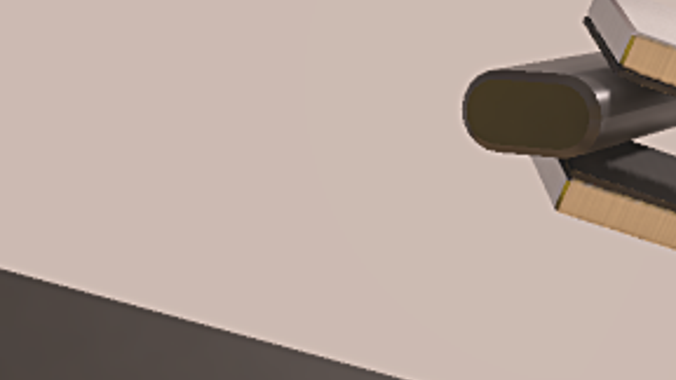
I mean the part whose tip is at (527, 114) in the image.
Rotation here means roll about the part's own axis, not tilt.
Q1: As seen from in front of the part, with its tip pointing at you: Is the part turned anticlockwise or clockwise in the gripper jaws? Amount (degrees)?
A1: anticlockwise, 23°
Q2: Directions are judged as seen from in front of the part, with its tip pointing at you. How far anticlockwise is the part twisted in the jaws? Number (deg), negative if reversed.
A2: 23
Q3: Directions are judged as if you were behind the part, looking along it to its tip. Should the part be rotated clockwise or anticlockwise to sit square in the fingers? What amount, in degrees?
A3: anticlockwise, 23°
